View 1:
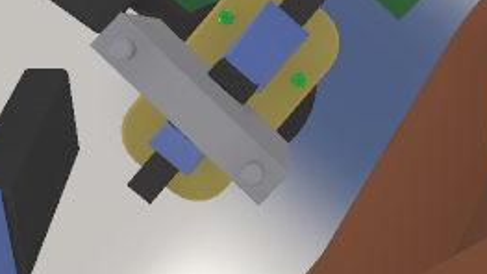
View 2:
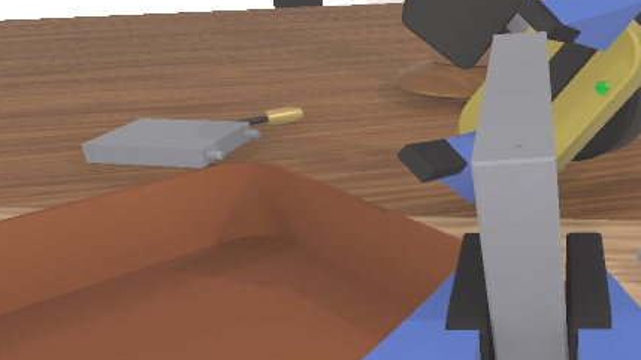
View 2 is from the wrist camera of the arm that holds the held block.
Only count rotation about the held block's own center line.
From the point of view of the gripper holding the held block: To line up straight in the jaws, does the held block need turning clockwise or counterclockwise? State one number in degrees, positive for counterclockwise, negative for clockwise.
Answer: -4
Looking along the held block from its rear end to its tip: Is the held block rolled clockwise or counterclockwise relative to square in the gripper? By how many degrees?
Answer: 4° counterclockwise
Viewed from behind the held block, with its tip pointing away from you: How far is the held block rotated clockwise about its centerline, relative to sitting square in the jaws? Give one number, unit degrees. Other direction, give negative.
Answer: -4
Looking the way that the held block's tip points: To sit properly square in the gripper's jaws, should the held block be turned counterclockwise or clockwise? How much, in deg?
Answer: 4° clockwise
